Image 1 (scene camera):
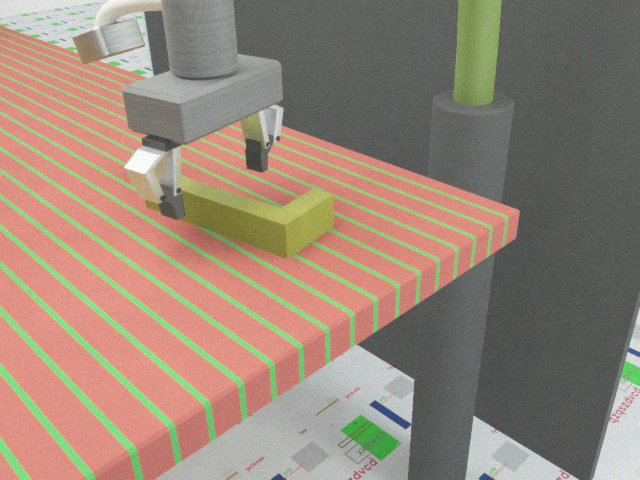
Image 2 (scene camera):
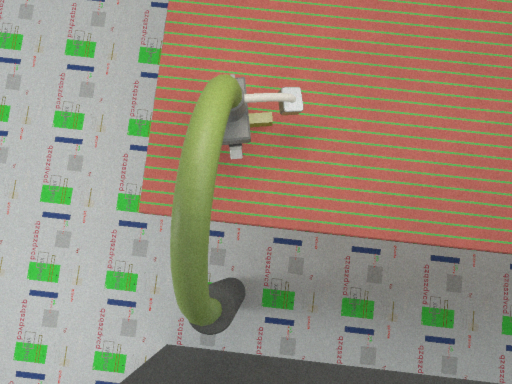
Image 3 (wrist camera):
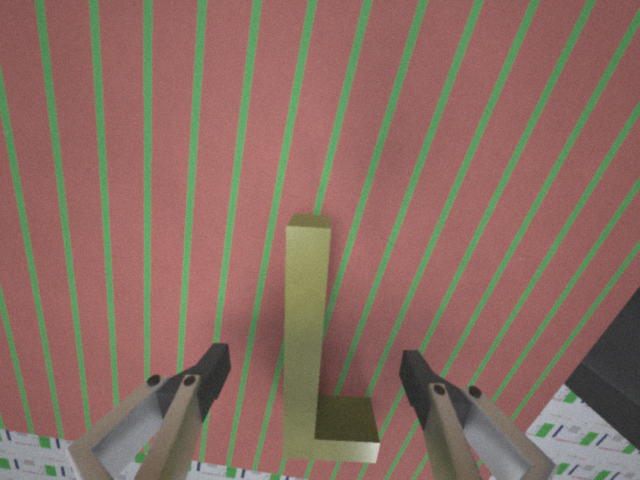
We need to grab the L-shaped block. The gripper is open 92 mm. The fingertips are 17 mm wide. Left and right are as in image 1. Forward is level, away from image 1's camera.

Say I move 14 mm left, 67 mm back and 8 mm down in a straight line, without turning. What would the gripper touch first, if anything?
The L-shaped block
